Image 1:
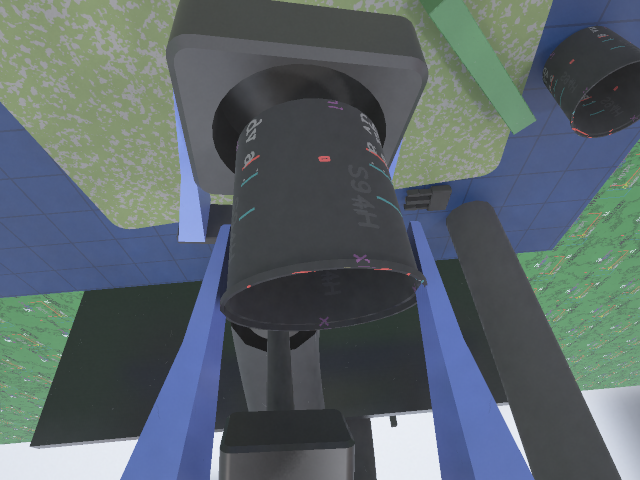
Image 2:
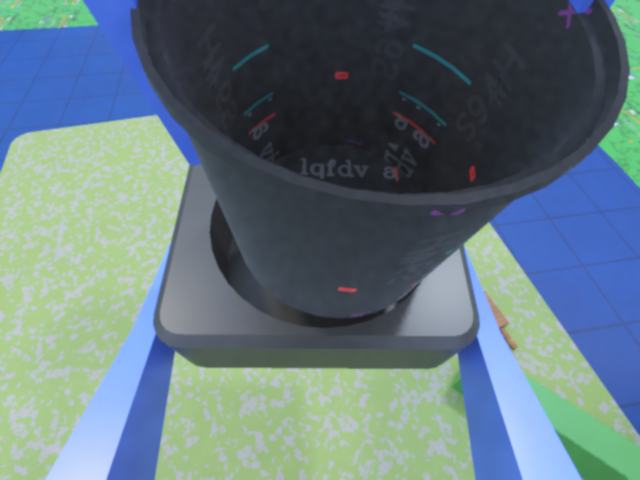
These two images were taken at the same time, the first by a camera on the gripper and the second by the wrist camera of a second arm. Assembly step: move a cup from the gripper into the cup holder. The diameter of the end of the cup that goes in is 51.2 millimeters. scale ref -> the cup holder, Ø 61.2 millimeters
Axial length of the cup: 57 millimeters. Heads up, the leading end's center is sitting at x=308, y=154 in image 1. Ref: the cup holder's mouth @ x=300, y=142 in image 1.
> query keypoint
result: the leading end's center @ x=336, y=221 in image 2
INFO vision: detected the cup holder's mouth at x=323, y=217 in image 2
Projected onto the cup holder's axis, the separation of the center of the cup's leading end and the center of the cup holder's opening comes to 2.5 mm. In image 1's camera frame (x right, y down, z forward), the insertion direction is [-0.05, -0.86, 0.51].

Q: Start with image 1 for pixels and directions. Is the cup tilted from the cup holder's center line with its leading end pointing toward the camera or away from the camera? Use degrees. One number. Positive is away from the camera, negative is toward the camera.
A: -5

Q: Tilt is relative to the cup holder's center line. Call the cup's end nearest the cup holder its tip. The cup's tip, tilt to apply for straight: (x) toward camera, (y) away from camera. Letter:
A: y

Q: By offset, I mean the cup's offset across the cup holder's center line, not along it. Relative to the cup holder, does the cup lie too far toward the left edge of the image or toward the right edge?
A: It lies too far toward the right edge.

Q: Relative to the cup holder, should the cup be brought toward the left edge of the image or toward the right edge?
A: It should be brought toward the left edge.

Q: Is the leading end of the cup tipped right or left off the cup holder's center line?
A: Left

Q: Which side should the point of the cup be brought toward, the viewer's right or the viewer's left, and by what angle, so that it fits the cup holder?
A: The viewer's right, 3°

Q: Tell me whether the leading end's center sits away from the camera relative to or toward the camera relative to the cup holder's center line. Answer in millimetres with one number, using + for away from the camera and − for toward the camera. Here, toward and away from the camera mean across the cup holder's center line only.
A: +3.3

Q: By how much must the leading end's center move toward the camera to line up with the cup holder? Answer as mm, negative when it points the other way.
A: +3.3

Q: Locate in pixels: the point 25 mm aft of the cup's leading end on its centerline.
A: x=315, y=213

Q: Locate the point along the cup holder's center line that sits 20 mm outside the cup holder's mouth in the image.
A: x=302, y=186

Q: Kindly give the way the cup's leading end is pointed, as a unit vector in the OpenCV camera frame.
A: [-0.10, -0.89, 0.44]

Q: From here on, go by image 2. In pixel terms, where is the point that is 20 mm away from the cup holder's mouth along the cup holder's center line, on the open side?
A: x=325, y=167

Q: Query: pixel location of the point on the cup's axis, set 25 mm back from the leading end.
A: x=349, y=161

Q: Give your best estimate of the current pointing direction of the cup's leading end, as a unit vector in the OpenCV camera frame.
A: [-0.06, 0.44, 0.90]

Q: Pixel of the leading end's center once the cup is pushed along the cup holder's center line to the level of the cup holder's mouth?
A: x=335, y=226

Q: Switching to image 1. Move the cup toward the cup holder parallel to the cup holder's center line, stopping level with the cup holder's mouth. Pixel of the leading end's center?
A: x=308, y=149

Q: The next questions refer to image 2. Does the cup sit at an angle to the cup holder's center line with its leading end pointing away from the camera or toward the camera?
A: Away

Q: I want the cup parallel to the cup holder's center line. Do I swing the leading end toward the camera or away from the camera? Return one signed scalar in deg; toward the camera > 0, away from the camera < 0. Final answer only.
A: +4
